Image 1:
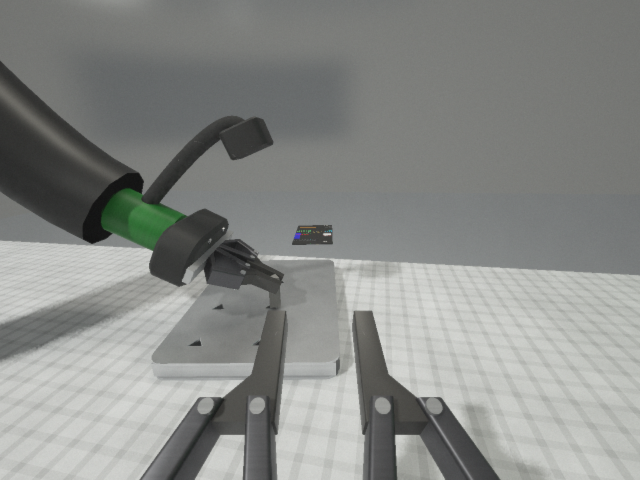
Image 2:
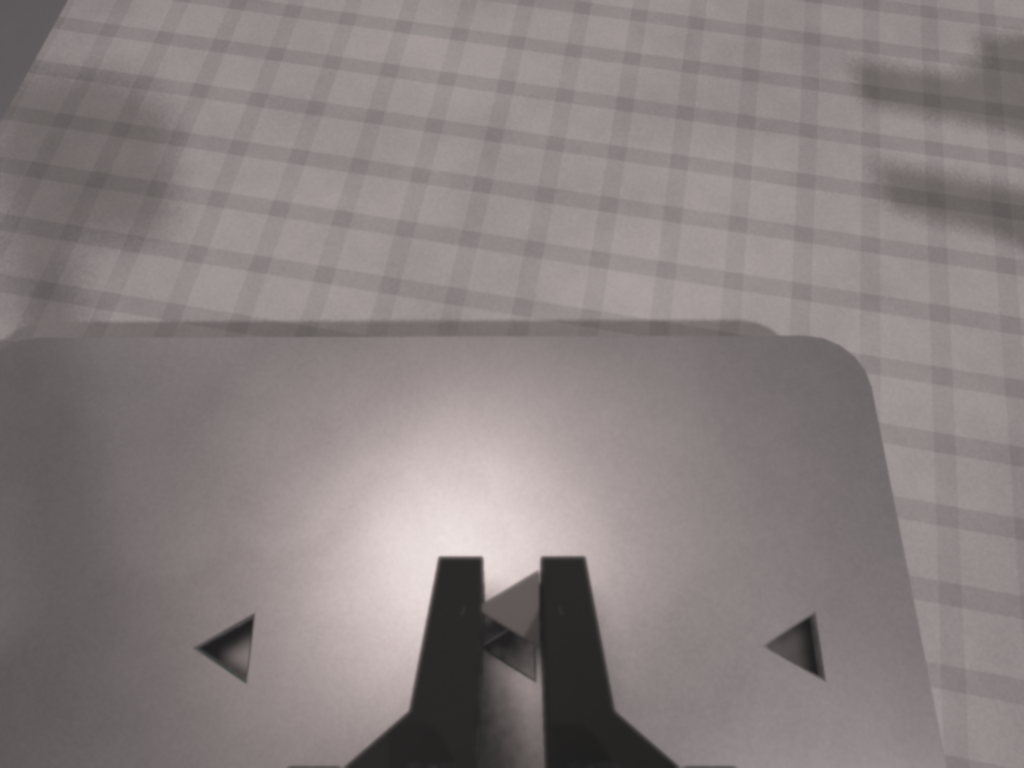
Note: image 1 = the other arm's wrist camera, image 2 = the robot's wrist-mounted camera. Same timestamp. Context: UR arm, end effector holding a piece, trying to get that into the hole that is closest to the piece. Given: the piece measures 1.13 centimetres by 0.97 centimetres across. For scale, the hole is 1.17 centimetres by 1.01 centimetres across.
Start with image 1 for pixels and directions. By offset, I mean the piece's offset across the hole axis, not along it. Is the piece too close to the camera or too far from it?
Too close

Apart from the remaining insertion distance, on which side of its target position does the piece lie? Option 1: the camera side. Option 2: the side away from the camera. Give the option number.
1

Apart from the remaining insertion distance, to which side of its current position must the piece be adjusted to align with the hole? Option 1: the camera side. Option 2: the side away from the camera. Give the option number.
2

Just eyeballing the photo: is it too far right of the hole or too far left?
It's too far right.

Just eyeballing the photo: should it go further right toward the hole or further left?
It should go further left.

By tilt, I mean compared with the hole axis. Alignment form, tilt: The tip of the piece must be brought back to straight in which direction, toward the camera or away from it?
The tip must be brought back 2° away from the camera.

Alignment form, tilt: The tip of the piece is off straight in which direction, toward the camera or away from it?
The tip is off straight by 2° toward the camera.

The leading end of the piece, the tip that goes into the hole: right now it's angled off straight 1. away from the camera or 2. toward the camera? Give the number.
2
